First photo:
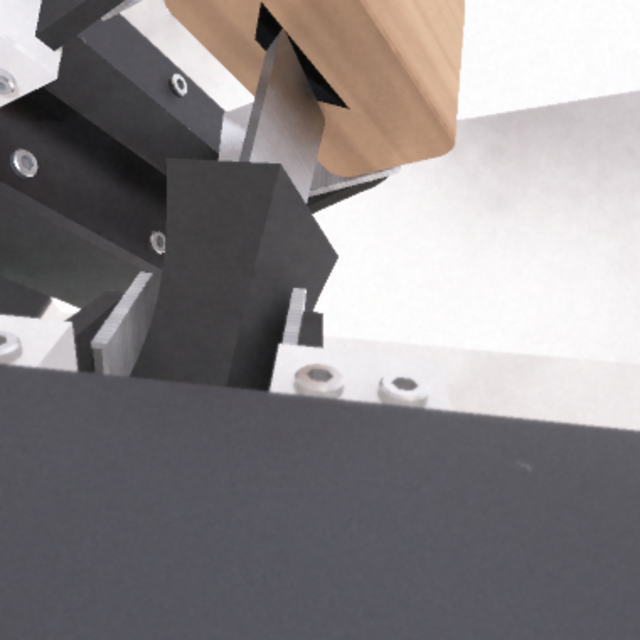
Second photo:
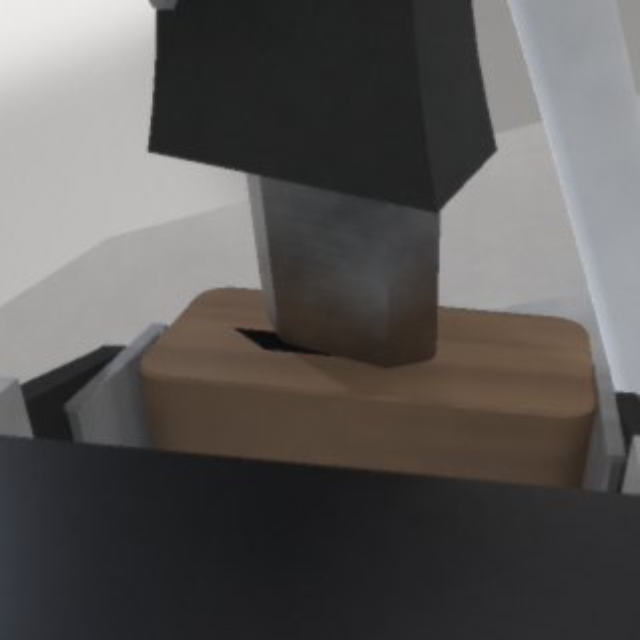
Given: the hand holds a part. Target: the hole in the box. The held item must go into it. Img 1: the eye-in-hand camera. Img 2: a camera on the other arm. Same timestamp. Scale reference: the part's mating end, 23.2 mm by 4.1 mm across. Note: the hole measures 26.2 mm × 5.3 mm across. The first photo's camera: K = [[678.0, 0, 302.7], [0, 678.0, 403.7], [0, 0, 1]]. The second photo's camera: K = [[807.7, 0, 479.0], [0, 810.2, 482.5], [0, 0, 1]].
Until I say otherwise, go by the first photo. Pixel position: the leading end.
(294, 76)

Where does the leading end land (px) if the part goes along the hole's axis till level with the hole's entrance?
(295, 73)

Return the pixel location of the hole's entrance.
(296, 65)

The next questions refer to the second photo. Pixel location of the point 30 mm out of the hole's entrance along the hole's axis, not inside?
(320, 77)

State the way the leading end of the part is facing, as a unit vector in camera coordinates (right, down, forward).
[-0.06, 0.74, 0.67]

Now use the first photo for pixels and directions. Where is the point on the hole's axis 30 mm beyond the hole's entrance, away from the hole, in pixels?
(272, 241)

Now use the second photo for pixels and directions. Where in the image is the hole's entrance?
(330, 346)

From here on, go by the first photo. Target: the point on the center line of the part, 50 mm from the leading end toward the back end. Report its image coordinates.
(222, 376)

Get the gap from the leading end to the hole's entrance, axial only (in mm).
0.6 mm

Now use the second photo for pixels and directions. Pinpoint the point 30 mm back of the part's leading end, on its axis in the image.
(324, 82)

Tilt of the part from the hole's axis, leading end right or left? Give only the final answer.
Right

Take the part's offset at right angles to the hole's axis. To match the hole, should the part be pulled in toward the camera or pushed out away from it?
Pushed out

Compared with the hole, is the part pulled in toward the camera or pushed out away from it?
Pulled in

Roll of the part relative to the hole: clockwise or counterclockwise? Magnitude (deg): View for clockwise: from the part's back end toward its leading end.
Clockwise, 15.3°

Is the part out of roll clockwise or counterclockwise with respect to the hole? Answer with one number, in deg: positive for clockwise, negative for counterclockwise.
15.3

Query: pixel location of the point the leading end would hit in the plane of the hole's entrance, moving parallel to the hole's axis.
(341, 351)

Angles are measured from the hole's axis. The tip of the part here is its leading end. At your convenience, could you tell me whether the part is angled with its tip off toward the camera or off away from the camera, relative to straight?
Away

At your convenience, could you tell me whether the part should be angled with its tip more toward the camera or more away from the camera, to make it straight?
Toward

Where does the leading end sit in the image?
(341, 347)

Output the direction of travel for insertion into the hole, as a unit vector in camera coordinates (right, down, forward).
[-0.07, 0.81, 0.58]

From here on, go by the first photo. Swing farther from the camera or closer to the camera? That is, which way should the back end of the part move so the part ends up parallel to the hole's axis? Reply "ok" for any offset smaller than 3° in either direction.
Closer

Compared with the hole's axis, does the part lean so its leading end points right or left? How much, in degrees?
Right, 5.6°
